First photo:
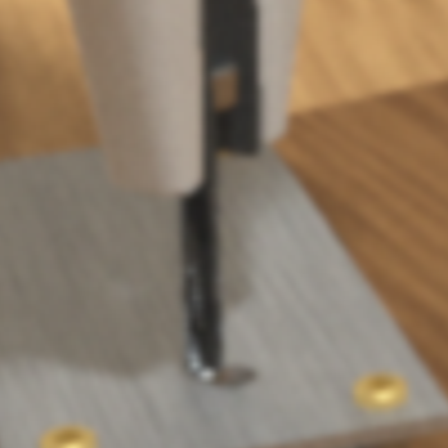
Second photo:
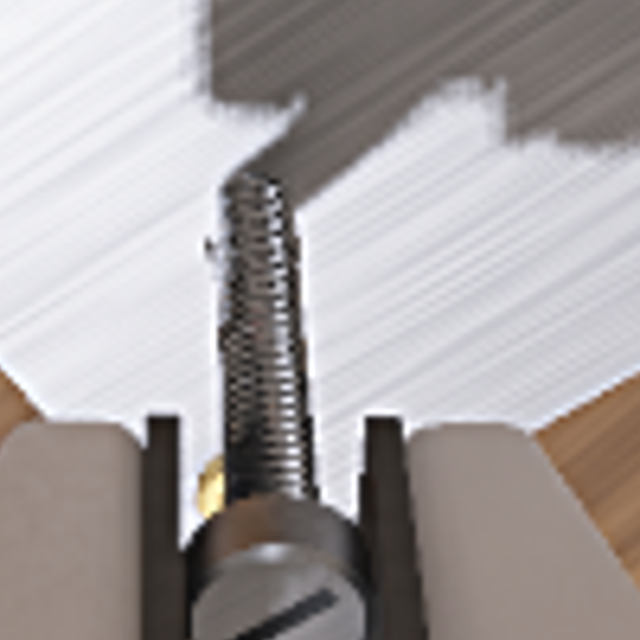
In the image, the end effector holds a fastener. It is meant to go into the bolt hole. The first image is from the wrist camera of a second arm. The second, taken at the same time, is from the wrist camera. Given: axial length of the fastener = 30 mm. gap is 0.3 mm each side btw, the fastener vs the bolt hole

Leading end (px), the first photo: (204, 369)
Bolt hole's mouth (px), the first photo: (231, 376)
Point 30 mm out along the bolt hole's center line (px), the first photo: (205, 75)
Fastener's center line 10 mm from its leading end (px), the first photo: (200, 268)
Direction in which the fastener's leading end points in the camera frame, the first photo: [-0.04, 0.94, 0.35]
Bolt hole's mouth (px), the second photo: (253, 248)
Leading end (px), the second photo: (253, 204)
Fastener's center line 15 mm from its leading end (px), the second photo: (265, 395)
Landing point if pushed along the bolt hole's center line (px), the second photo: (254, 200)
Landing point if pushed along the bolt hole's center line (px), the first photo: (204, 372)
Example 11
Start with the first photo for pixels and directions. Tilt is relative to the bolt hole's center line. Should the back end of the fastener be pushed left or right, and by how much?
Left, 3°
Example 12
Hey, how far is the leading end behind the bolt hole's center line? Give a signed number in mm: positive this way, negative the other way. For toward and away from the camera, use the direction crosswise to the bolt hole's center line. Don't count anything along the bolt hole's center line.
+1.3
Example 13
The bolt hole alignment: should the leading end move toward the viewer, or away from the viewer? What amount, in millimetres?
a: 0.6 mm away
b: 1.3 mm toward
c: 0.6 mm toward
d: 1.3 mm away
b
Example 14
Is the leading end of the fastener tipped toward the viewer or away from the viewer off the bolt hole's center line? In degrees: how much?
5° toward
